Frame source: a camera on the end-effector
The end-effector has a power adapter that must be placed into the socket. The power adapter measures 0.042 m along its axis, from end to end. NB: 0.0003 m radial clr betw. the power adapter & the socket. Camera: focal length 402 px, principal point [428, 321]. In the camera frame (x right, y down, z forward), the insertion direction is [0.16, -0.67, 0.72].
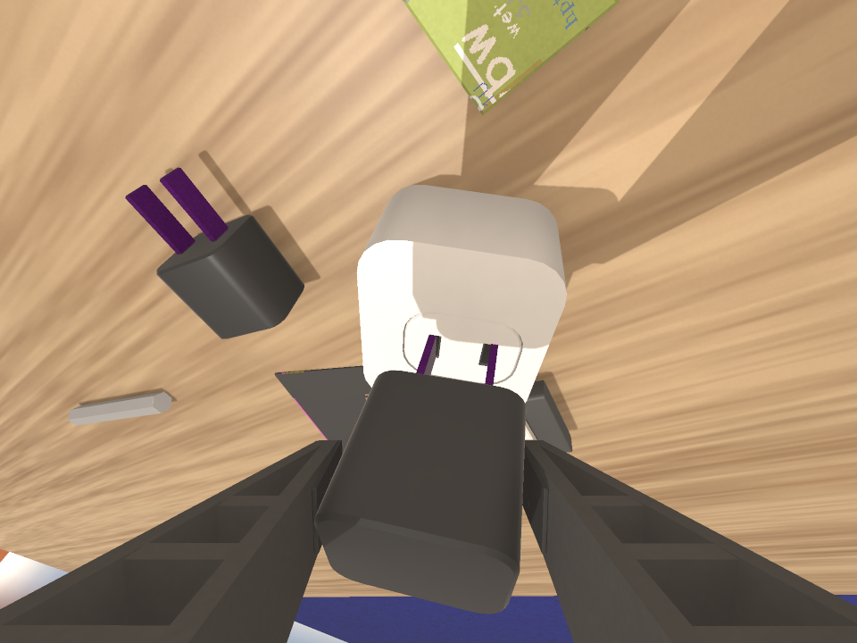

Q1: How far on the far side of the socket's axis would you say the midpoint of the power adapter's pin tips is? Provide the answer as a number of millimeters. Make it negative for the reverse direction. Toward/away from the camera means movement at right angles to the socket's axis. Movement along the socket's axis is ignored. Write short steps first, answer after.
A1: Tip at [462, 349], socket at [460, 350]
Gap along the axis ≈ 8.3 mm
Pushed straight in, it lands at [466, 323]
Its miss has a component of 28.4 px toward the camera
Scale that way ≈ 3.06 px/mm
Offset = 28.4 / 3.06 = 9.3 mm
So: -9.3
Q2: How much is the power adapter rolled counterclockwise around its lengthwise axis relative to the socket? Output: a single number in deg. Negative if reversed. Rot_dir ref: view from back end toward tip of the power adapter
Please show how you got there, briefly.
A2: Across its tip, its midline runs from [429, 345] to [496, 355]
Matched to the socket, that would run from [429, 342] to [496, 357]
So it's rolled about 5° counterclockwise
So: +5
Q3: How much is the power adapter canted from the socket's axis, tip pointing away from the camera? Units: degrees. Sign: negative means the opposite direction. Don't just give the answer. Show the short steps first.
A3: Tip at [462, 349]
30 mm back along its center line: [432, 481]
If it were straight, that would be at [443, 490]
The difference has a component of 6.2 px toward the camera
At about 2.95 px/mm, that's 6.2 / 2.95 = 2.1 mm
Its back end leans asin(2.1 / 30) = 4° that way, so its tip points away from the camera
So: +4
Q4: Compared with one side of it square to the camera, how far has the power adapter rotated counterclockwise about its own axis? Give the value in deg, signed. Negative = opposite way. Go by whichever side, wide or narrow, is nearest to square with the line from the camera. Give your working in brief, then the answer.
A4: Across its tip, its midline runs from [429, 345] to [496, 355]
Square to the camera, that would run from [429, 342] to [496, 357]
So it's rolled about 6° counterclockwise
So: +6
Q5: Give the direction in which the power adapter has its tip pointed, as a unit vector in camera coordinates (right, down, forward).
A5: [0.22, -0.61, 0.76]
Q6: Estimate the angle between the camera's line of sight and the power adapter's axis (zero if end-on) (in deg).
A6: 43 degrees
